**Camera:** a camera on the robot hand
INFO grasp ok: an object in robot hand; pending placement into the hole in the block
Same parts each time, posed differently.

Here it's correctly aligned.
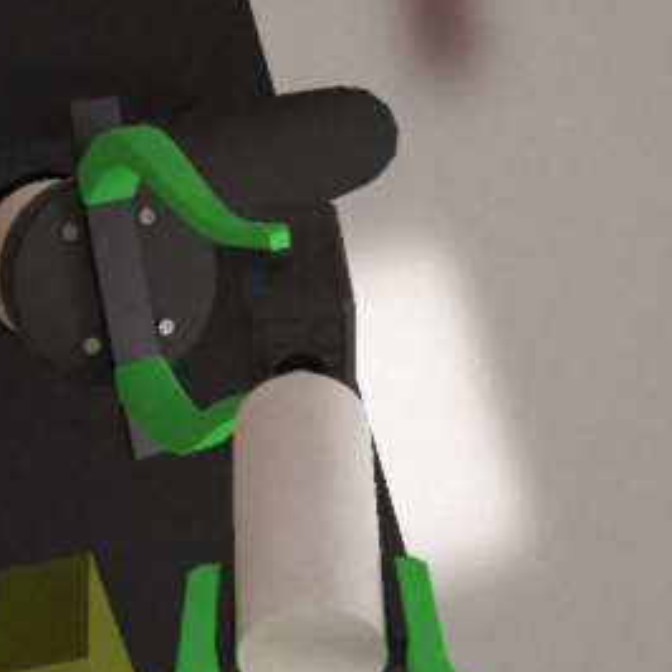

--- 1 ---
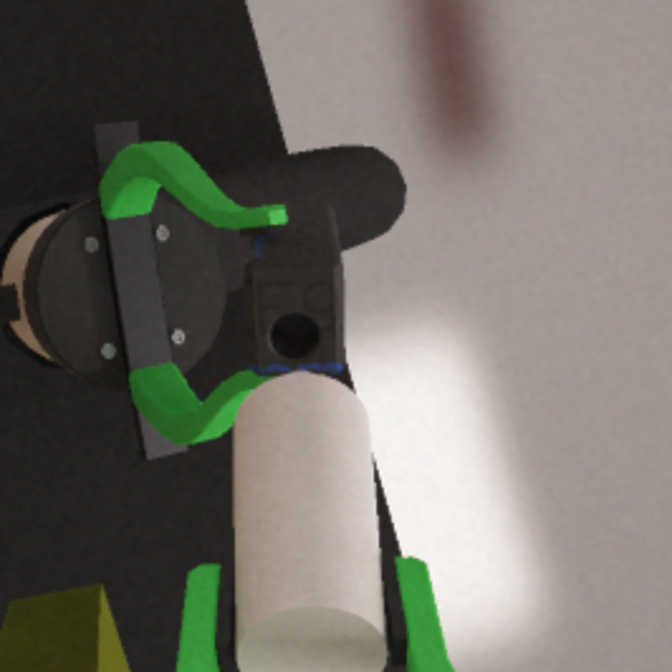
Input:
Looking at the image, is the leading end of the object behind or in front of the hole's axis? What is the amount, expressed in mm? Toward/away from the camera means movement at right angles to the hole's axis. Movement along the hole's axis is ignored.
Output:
Behind, 0.8 mm
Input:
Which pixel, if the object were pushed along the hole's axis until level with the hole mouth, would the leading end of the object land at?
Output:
[300, 341]
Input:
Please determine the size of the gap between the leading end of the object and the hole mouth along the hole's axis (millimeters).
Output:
22.8 mm

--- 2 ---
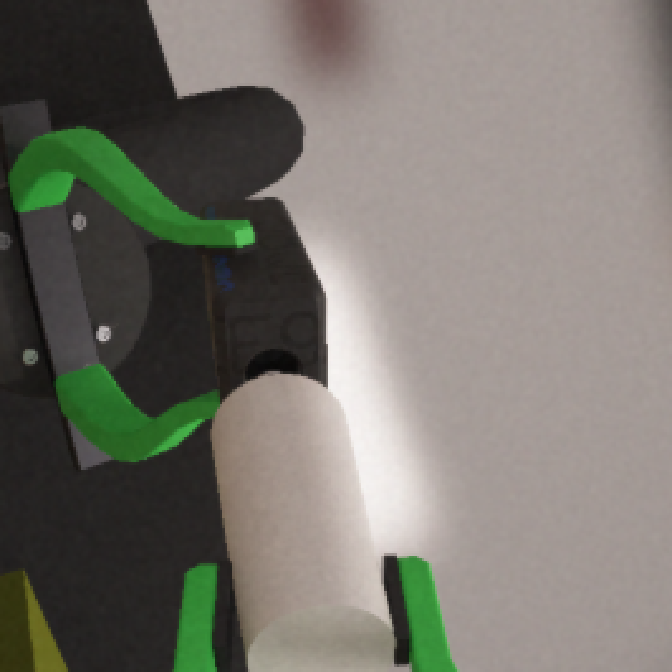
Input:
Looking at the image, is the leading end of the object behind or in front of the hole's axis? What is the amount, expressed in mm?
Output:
Behind, 1.3 mm
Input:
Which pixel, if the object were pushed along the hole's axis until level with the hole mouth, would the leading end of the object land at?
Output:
[270, 382]
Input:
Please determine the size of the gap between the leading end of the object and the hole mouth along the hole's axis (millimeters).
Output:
2.9 mm

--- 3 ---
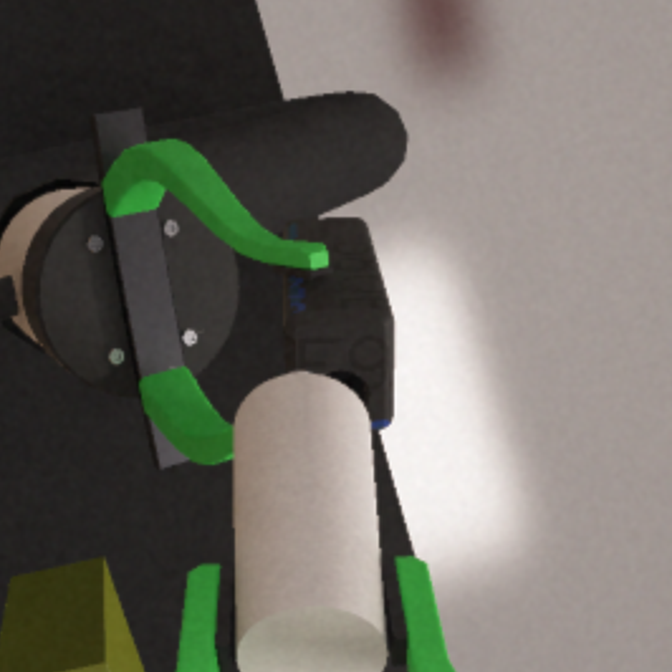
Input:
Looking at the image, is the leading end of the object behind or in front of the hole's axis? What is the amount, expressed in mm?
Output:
In front, 4.5 mm
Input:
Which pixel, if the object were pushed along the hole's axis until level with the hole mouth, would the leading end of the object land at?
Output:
[299, 376]
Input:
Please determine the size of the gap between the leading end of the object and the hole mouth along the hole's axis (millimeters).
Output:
4.7 mm

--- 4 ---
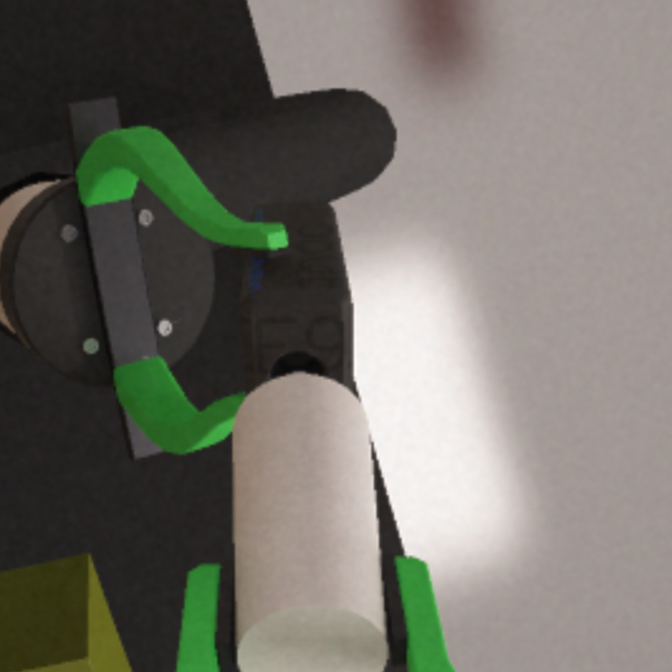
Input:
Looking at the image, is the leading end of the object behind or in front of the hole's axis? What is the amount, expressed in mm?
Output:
Behind, 0.1 mm
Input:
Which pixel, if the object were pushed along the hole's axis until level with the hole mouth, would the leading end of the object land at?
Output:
[298, 377]
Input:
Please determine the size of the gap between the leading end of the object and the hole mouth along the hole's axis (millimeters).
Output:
4.9 mm

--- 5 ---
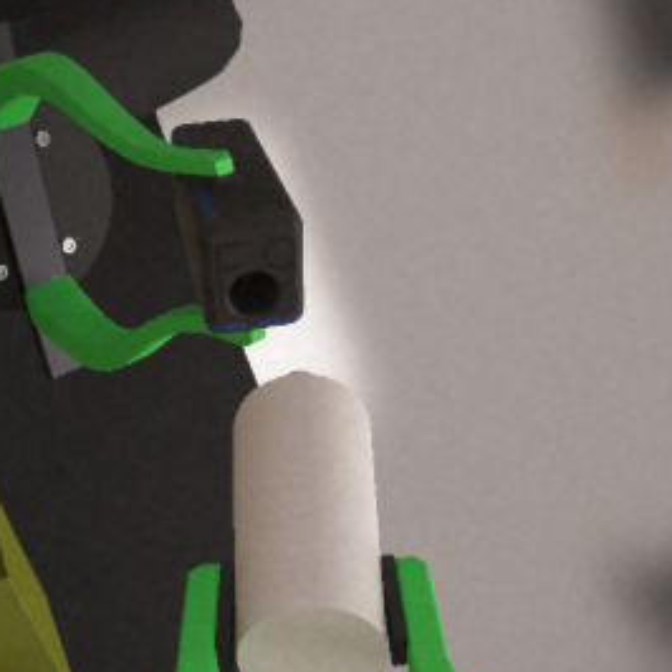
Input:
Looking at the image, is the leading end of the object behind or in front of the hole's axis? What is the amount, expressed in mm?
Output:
Behind, 6.9 mm
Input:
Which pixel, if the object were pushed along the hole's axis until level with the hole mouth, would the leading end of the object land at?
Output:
[272, 320]
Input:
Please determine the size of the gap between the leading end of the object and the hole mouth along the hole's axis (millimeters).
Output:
22.0 mm

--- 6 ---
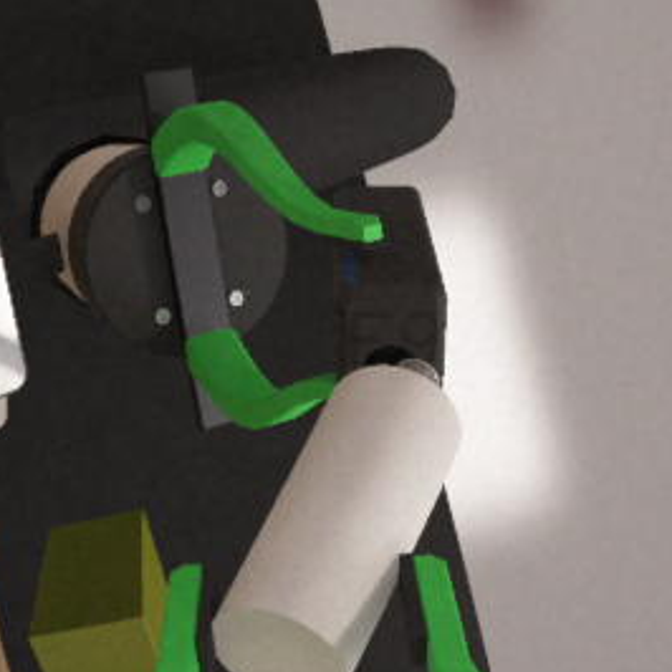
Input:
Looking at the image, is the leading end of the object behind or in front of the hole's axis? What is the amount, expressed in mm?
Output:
In front, 3.1 mm
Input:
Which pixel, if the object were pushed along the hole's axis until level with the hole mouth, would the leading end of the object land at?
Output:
[412, 351]
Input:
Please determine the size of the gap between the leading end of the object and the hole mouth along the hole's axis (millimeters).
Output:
8.6 mm

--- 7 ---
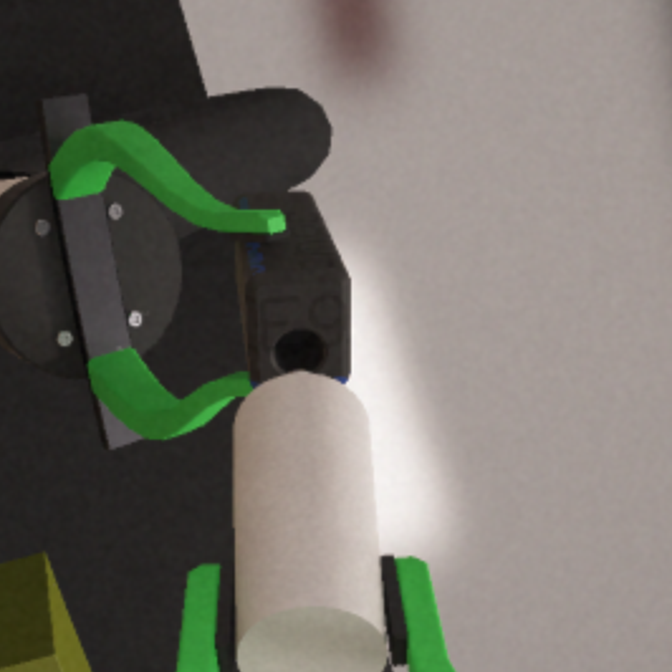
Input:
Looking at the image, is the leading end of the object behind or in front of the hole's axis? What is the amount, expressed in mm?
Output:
In front, 0.6 mm
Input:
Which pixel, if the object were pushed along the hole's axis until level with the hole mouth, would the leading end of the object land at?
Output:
[291, 352]
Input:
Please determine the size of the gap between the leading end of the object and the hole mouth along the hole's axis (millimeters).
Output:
13.9 mm
